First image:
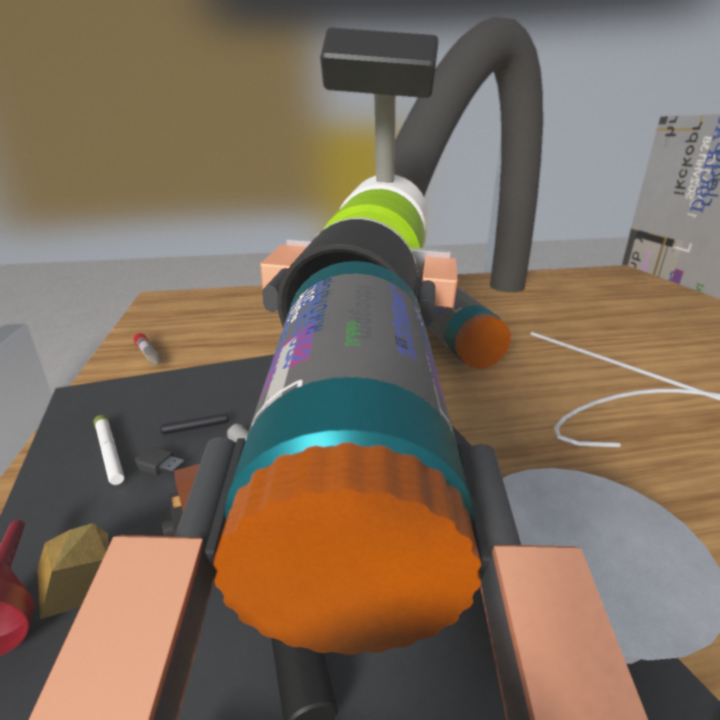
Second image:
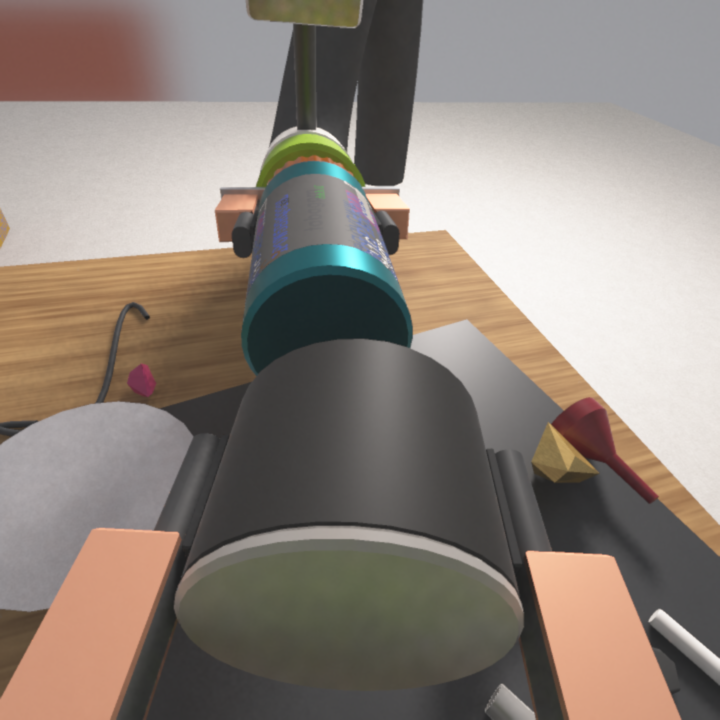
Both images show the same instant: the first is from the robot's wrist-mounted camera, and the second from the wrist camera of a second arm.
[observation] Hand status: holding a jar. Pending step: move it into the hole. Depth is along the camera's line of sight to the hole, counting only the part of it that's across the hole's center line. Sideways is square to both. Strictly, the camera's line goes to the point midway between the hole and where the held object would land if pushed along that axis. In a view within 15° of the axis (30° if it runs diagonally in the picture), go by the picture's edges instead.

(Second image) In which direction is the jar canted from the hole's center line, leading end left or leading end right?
right

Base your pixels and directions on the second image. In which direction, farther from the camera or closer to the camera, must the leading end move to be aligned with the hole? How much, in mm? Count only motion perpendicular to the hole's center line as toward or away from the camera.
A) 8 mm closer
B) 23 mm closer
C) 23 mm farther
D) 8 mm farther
D

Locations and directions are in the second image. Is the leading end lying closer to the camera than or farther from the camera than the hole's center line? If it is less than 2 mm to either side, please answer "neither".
closer
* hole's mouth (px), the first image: [343, 312]
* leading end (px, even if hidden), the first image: [355, 323]
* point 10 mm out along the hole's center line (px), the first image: [339, 320]
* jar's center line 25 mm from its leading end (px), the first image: [354, 352]
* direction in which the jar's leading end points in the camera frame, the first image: [0.00, -0.51, 0.86]
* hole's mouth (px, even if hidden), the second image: [358, 433]
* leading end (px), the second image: [329, 346]
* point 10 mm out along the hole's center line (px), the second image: [359, 408]
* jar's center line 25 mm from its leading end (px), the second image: [324, 305]
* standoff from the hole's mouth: 29 mm
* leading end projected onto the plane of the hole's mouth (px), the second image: [320, 409]
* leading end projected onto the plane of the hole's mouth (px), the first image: [365, 297]
